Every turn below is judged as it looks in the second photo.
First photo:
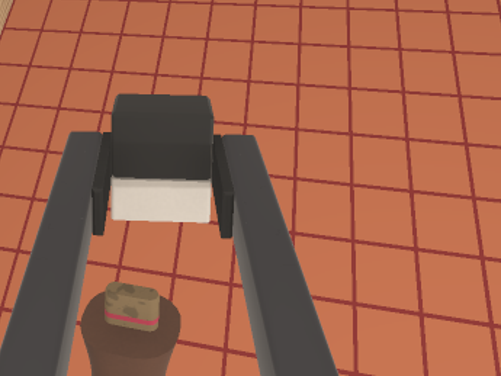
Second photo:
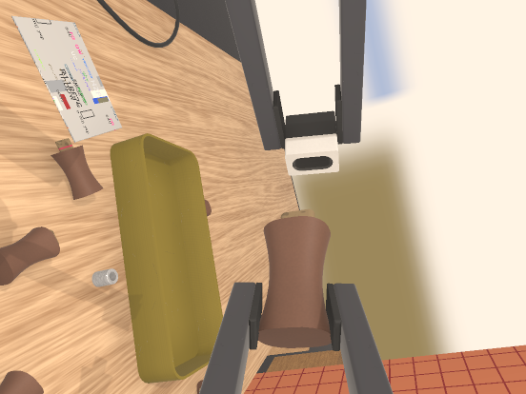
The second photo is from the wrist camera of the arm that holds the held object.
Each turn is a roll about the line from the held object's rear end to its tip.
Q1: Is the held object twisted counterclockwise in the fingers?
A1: yes
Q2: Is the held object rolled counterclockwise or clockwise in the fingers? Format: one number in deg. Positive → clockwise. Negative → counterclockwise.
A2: -18
